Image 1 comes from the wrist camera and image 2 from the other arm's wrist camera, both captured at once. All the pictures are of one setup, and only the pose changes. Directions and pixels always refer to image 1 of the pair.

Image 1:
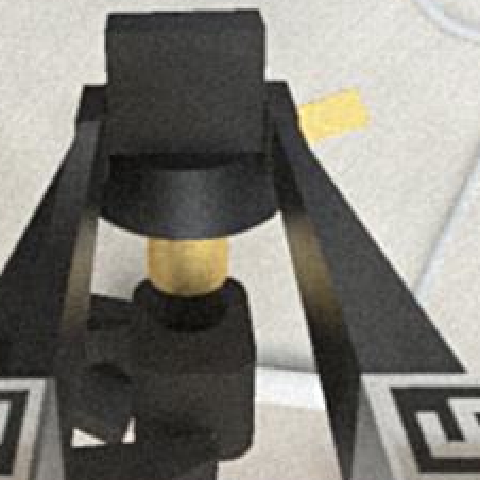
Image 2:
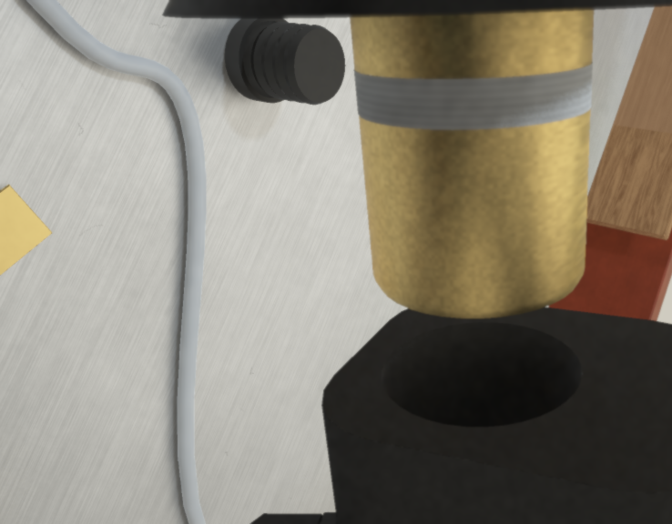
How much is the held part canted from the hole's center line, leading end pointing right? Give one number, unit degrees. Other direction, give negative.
0
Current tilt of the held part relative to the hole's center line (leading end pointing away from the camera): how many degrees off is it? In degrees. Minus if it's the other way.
0
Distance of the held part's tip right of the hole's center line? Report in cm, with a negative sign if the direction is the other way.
0.00
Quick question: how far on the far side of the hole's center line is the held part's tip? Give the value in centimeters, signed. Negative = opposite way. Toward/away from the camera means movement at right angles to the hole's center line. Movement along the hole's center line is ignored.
0.00
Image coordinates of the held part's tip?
(187, 272)

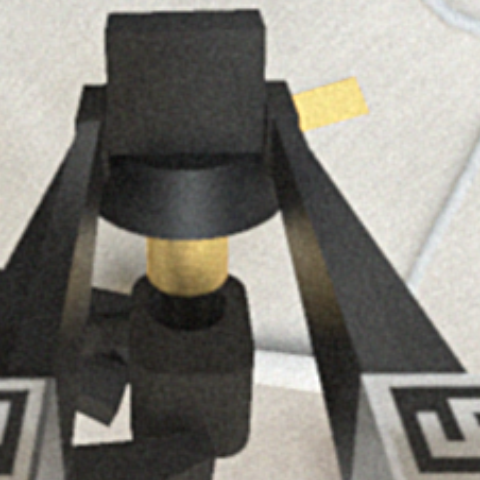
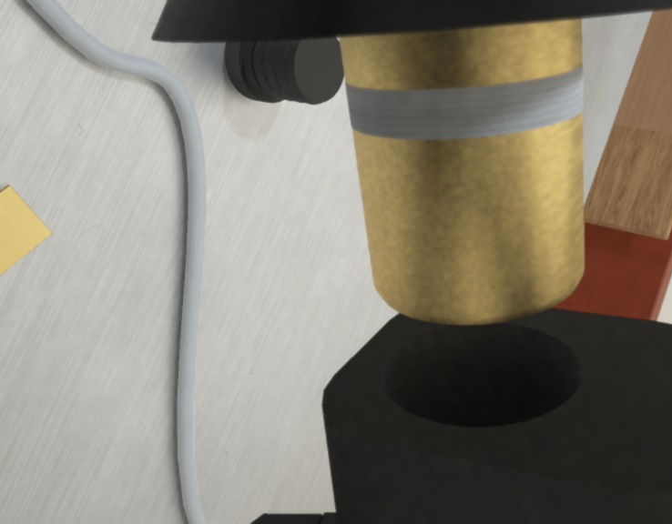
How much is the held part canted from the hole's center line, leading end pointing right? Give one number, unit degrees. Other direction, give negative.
1
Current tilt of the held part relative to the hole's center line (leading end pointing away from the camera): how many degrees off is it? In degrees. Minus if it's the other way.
-2
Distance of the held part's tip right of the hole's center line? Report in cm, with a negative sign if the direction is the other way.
0.00
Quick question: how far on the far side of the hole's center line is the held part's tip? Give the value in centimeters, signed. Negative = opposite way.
0.00
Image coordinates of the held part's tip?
(187, 272)

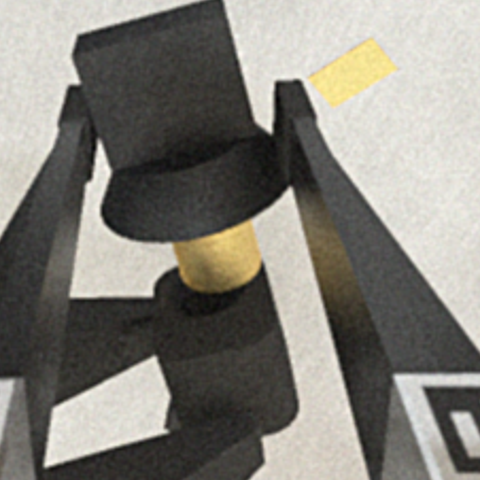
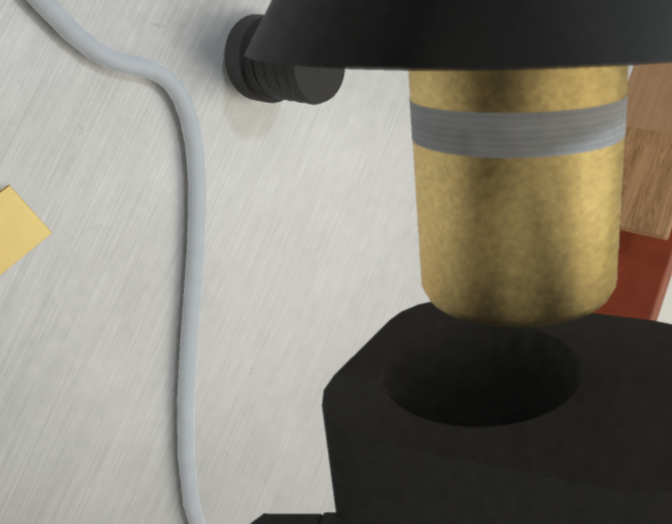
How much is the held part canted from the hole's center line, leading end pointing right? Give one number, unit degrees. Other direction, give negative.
0
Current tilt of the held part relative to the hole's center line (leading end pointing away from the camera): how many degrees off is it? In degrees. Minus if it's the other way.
0
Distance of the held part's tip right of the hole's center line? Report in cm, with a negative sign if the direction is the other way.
0.55
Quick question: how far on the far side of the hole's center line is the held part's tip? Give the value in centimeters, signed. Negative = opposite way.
-0.30
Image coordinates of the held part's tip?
(222, 267)

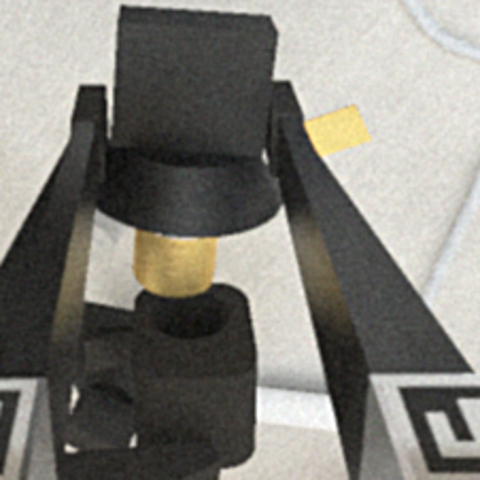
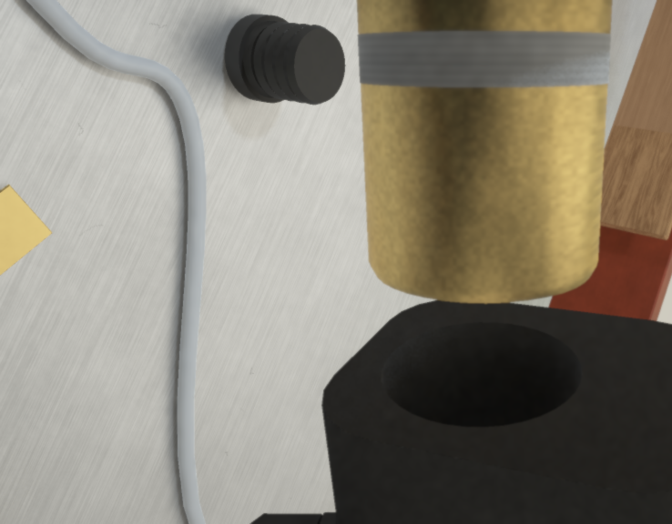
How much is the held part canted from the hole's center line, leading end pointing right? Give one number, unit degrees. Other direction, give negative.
-6
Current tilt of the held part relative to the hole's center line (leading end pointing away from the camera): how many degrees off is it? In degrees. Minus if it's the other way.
0
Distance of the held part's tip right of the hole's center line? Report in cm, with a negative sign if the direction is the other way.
-0.40
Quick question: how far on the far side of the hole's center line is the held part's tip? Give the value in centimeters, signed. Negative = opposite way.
-0.19
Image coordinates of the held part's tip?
(172, 274)

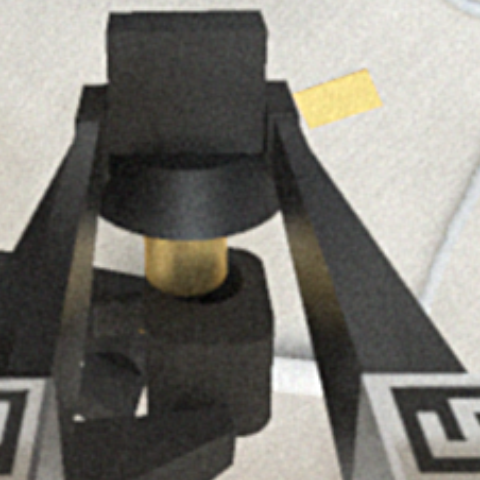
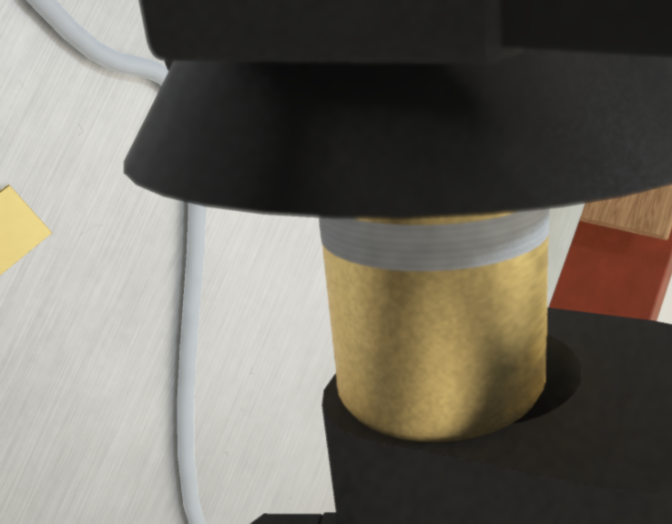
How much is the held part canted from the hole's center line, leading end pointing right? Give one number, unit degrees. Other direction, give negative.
-1
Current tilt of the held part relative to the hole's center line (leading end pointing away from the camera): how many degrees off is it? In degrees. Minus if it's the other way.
0
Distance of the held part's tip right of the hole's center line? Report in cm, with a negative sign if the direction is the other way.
-0.43
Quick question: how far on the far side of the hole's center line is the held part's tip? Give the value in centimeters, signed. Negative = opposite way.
0.25
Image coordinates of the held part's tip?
(185, 271)
